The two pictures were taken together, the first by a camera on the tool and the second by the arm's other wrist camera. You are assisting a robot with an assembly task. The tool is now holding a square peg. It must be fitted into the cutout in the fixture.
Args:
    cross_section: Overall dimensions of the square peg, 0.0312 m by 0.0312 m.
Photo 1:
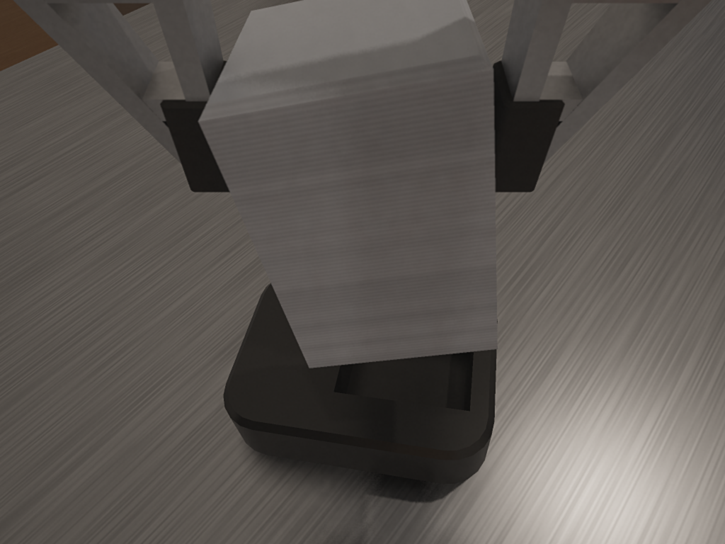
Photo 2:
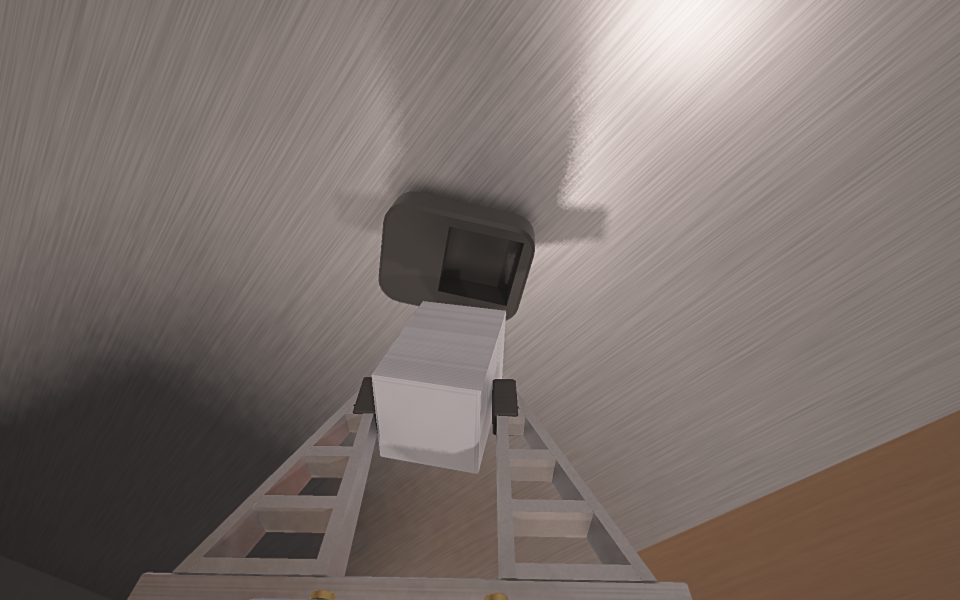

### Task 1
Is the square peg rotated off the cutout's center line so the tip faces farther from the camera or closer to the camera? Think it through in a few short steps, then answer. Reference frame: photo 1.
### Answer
If it were straight, the square peg would be seen about 38° from end-on
It's seen about 43° from end-on
Its back end leans 43 - 38 = 5° farther from the camera, so its tip points closer to the camera
Final answer: closer
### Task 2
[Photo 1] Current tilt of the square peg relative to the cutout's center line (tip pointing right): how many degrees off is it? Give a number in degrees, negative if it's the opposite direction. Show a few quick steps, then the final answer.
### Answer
Tip at (398, 294)
30 mm back along its center line: (370, 157)
If it were straight, that would be at (393, 165)
The difference has a component of 23.8 px left
At about 6.86 px/mm, that's 23.8 / 6.86 = 3.5 mm
Its back end leans asin(3.5 / 30) = 7° that way, so its tip points right
Final answer: +7
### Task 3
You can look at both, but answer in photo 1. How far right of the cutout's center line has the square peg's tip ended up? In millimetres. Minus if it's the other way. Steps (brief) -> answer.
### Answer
Tip at (398, 294), cutout at (409, 343)
Gap along the axis ≈ 36.5 mm
Pushed straight in, it lands at (402, 387)
Its miss has a component of 8.2 px left
Scale that way ≈ 4.04 px/mm
Offset = 8.2 / 4.04 = 2.0 mm
Final answer: -2.0
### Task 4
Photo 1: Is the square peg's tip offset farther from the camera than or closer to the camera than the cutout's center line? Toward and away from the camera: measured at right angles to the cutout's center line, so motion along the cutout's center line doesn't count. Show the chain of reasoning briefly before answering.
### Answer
Photo 1: tip at (398, 294), cutout at (409, 343)
Photo 2: tip at (464, 340), cutout at (479, 268)
Let g be the gap along the axis, d the offset away from photo 1's camera, and s the offset to the right in photo 1
s ≈ -2.0 mm
In photo 1 it looks 9.2 mm out along the axis: 0.54 g + 0.84 d + 0.01 s = 9.2
In photo 2 it looks 28.3 mm out along the axis: 0.47 g - 0.88 d - 0.11 s = 28.3
Solving: g = 36.4 mm, d = -12.4 mm
Final answer: closer
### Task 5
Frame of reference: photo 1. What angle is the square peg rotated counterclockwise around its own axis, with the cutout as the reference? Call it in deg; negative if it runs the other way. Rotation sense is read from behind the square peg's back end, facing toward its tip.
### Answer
+11
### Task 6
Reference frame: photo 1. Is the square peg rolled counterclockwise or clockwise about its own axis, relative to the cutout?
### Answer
counterclockwise
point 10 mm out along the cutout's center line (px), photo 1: (408, 321)
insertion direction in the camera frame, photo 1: [0.08, 0.65, 0.76]
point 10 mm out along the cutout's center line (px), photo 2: (477, 279)
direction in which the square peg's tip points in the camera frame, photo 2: [0.20, -0.44, 0.87]
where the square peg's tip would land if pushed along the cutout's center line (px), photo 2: (473, 292)
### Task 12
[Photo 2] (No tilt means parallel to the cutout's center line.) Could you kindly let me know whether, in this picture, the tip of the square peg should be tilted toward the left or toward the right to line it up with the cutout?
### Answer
The tip should be tilted toward the left.
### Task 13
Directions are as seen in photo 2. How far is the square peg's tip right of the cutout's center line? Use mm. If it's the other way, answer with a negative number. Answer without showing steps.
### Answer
-0.4
